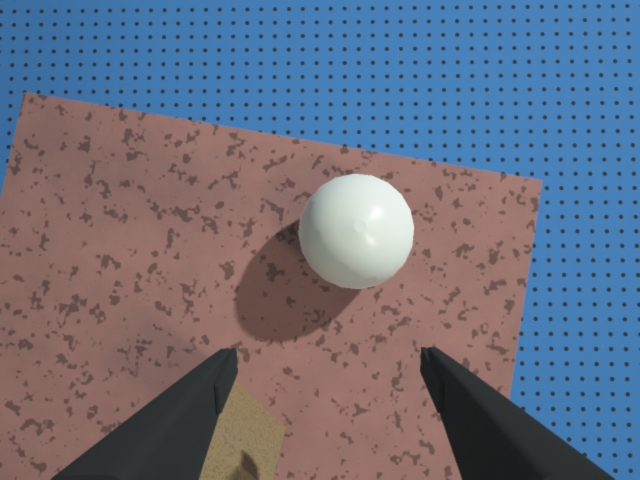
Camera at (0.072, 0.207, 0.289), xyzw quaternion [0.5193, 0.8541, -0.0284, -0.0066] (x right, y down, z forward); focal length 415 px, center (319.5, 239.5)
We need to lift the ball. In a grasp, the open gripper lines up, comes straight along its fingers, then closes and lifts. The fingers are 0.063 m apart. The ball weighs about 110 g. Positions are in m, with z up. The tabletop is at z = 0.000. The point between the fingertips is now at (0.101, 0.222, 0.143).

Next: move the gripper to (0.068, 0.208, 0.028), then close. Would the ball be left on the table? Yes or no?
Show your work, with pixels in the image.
Open fingertips: (281, 259) and (382, 258)
Their height above the table: 0.028 m
Way in: a finger hits the ball at (390, 263).
Answer: Yes
